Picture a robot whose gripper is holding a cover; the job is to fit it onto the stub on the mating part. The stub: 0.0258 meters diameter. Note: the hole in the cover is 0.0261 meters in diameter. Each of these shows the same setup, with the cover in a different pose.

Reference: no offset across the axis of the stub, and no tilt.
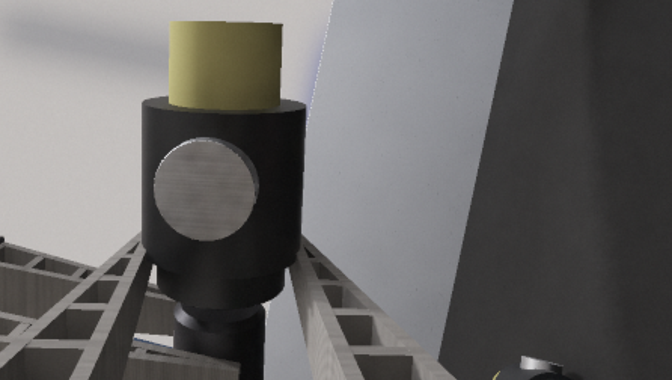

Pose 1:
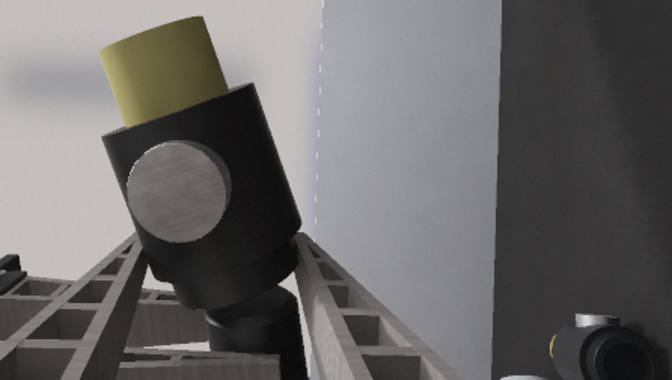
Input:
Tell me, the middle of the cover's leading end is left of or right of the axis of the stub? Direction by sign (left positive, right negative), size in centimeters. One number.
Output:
0.21

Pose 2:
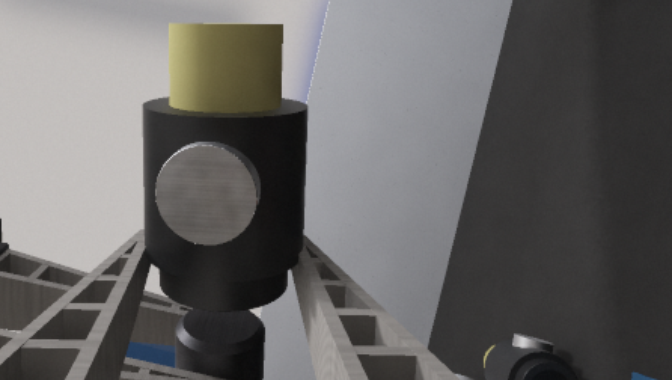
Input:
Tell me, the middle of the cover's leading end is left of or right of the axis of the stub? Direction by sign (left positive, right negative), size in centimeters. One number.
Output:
-0.05

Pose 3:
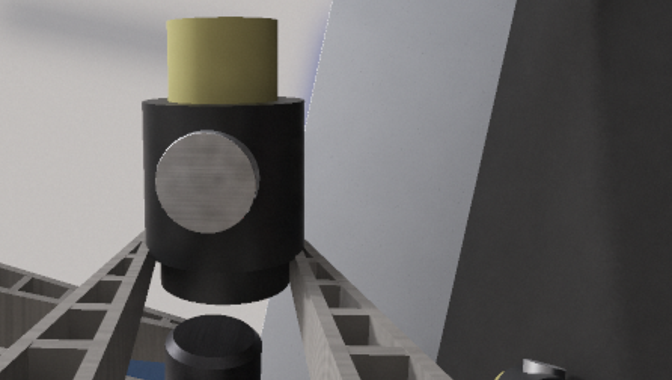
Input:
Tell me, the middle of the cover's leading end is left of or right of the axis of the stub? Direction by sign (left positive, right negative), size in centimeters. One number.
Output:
-0.27

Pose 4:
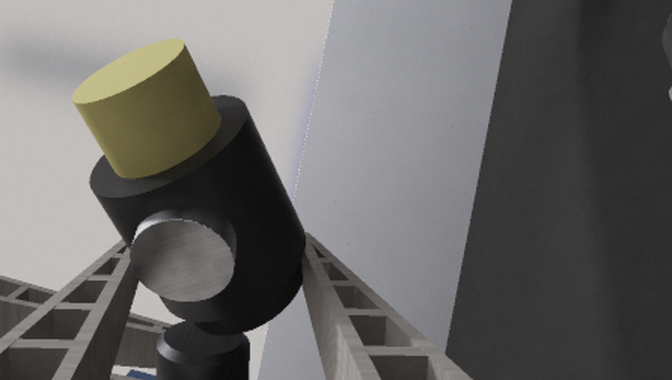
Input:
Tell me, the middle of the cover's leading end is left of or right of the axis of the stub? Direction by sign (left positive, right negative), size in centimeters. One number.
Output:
-1.14

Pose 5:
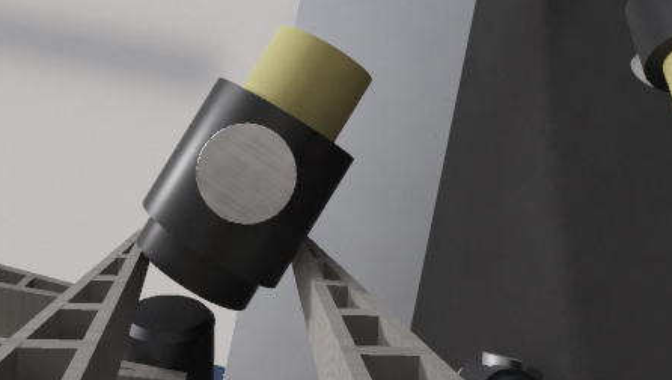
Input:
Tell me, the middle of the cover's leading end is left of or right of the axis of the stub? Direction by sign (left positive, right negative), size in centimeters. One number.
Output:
-0.62

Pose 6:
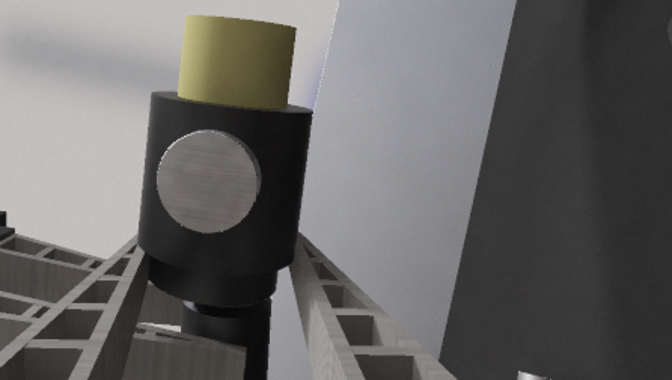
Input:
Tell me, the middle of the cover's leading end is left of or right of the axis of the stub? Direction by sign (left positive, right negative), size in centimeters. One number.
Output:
0.43

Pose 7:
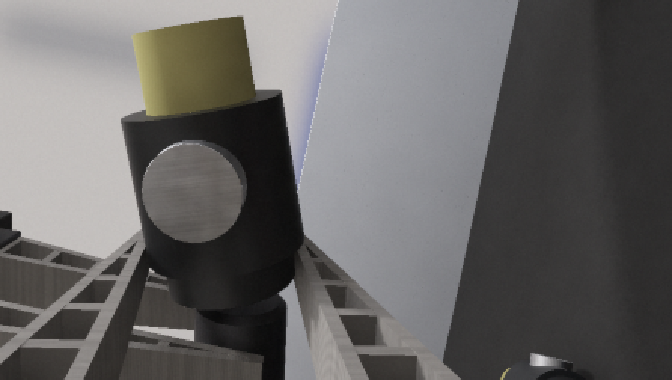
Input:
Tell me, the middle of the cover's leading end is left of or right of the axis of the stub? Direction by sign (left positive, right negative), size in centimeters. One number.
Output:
0.26
